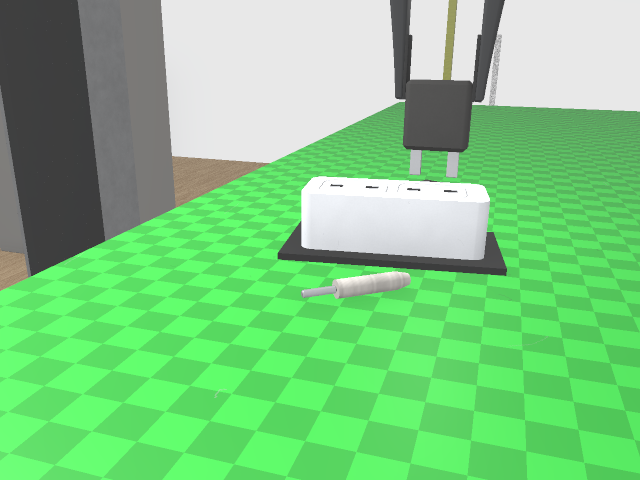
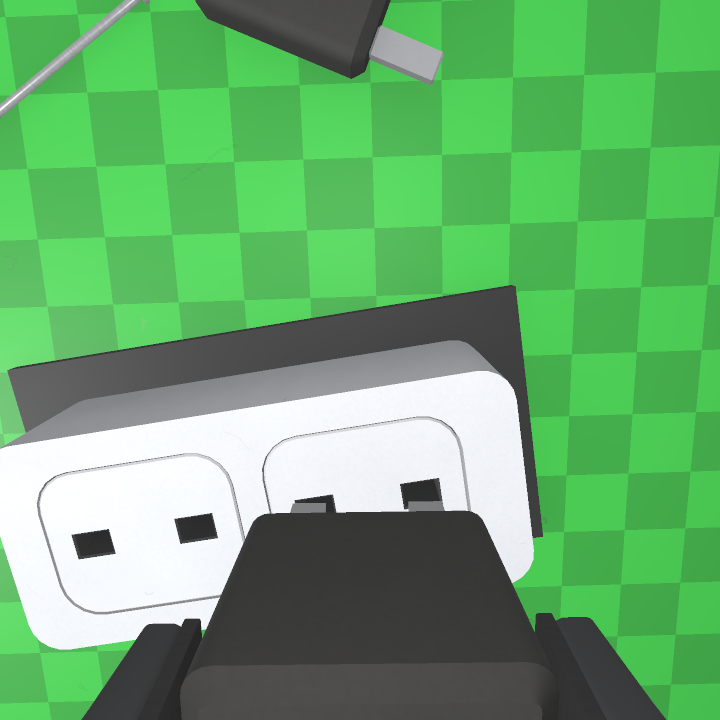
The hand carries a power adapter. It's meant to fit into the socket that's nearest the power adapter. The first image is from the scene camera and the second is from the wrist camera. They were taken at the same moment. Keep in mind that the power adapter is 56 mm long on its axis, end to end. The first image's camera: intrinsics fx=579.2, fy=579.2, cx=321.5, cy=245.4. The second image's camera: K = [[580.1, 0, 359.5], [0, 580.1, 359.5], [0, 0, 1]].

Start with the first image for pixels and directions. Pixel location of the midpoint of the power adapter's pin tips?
(433, 175)

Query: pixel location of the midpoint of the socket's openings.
(432, 190)

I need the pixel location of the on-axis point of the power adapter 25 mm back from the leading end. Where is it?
(436, 134)

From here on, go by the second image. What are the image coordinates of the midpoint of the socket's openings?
(368, 501)

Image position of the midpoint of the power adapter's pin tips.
(367, 511)

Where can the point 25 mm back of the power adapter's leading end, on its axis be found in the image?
(368, 581)

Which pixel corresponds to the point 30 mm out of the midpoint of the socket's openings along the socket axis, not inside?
(371, 588)

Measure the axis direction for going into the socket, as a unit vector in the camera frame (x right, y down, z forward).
[0.00, -0.21, 0.98]

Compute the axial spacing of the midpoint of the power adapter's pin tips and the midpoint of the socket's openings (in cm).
0.8

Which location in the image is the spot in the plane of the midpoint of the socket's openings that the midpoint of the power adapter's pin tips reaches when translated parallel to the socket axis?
(366, 492)

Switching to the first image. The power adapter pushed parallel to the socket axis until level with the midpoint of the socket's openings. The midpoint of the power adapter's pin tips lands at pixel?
(432, 189)

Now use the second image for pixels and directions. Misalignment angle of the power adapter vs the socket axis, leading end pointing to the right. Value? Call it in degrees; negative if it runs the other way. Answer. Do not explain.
0

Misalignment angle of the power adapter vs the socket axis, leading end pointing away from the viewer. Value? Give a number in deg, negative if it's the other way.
3

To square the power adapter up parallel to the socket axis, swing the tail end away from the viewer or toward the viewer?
Away

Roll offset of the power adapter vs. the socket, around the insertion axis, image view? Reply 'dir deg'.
cw 8

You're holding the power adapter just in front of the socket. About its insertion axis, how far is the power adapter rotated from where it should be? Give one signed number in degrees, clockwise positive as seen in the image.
+8°

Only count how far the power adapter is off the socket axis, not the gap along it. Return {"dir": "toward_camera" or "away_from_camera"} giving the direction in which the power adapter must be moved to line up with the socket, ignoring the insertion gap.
{"dir": "away_from_camera"}

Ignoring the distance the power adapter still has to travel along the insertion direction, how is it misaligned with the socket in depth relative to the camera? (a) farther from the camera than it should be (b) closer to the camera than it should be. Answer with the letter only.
b

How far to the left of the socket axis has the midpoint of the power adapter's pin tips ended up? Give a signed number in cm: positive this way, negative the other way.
0.0

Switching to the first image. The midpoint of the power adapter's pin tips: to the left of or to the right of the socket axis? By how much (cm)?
0.0 cm
